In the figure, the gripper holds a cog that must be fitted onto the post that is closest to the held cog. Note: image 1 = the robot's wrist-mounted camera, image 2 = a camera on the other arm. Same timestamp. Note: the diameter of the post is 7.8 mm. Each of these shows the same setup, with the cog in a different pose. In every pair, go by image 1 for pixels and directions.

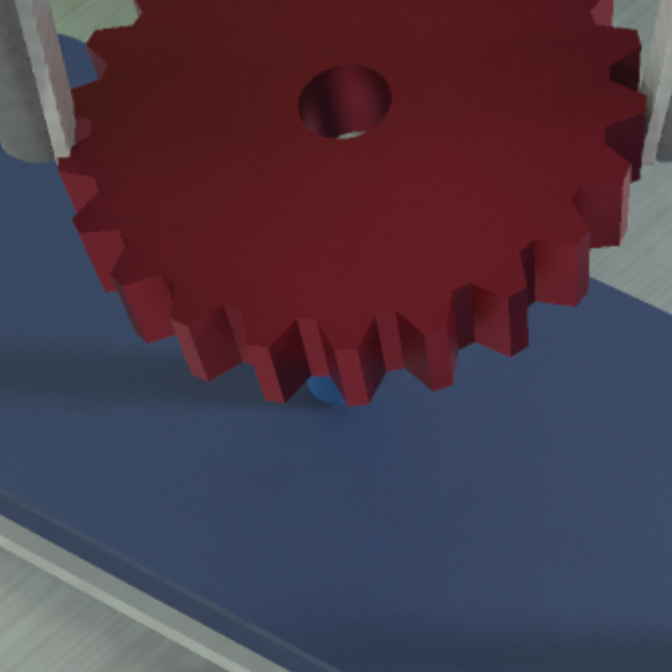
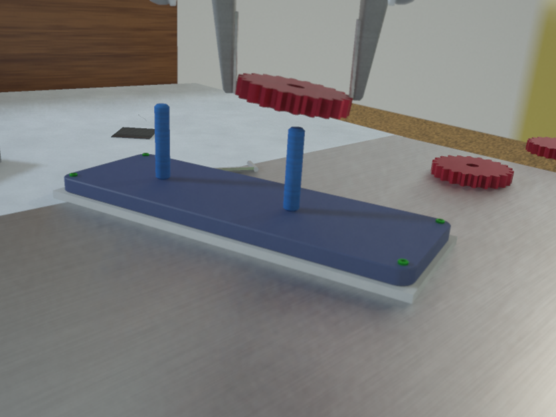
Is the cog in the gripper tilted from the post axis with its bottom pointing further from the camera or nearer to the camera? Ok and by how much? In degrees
0 degrees

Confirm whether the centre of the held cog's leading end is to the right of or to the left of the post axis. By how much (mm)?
2.3 mm right

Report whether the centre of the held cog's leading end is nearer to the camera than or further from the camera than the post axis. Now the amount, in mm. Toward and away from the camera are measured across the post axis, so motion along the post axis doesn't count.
9.1 mm nearer

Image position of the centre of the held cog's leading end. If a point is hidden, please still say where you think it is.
x=356, y=167

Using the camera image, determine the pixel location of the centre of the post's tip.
x=333, y=159

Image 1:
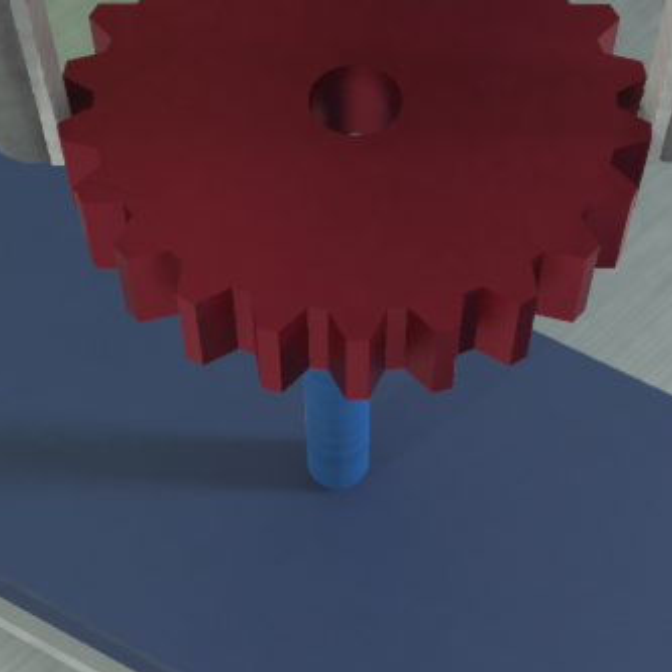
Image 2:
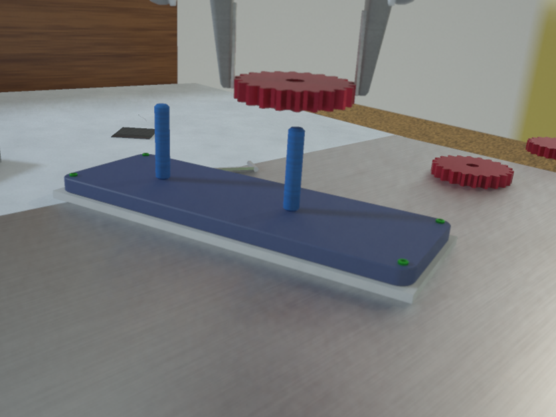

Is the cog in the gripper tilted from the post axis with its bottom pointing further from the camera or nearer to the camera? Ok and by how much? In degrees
2 degrees nearer

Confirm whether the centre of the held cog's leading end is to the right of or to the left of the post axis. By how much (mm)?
2.2 mm right

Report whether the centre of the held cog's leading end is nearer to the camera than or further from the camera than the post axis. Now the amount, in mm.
0.6 mm further

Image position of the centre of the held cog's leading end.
x=354, y=168

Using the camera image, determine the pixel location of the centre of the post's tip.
x=333, y=261

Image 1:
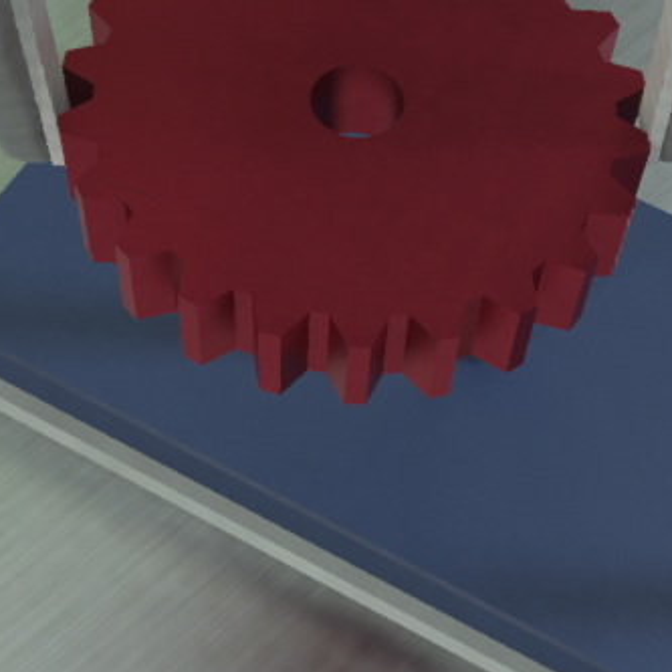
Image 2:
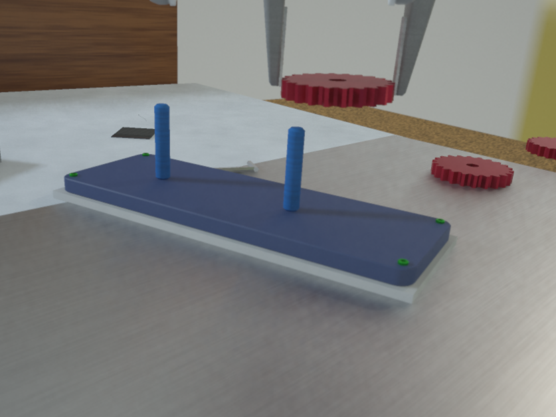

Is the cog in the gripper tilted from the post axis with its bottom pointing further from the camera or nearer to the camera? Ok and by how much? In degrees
0 degrees

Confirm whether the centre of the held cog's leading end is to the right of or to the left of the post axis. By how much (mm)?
16.9 mm left

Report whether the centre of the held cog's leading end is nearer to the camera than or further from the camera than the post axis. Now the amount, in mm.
20.1 mm nearer

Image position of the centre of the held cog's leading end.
x=352, y=167

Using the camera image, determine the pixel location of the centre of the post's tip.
x=527, y=112
